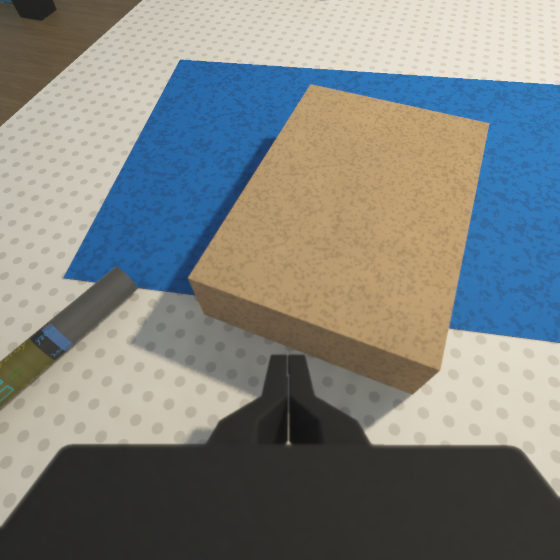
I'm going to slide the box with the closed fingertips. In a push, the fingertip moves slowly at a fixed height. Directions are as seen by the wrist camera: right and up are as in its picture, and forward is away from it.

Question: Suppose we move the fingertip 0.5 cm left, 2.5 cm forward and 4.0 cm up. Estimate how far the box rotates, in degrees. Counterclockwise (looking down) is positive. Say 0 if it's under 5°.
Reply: -9

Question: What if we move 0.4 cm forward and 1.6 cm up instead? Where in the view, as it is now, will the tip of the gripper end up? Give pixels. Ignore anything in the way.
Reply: [287, 332]

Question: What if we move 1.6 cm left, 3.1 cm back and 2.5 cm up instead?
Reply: [236, 320]
